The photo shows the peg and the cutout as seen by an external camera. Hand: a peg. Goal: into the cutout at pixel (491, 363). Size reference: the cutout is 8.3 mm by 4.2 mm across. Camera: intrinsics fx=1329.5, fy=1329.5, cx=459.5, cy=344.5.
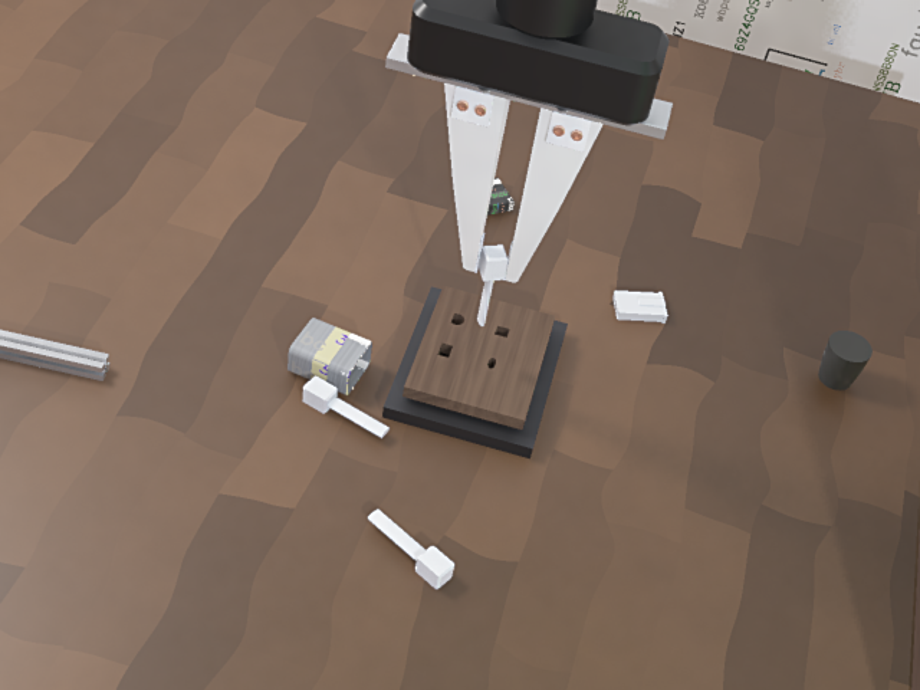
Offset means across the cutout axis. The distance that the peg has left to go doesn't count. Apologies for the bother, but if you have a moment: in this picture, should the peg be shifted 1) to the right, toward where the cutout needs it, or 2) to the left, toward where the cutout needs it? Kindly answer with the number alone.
1

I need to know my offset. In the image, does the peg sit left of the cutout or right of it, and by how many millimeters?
Left of it, 10.0 mm

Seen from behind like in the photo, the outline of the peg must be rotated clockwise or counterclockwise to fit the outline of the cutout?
clockwise

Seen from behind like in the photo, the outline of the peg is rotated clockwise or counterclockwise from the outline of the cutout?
counterclockwise

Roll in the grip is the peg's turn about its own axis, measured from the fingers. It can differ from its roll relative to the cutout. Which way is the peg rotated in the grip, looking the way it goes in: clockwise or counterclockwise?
counterclockwise

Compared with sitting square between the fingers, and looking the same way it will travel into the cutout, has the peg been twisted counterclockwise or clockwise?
counterclockwise
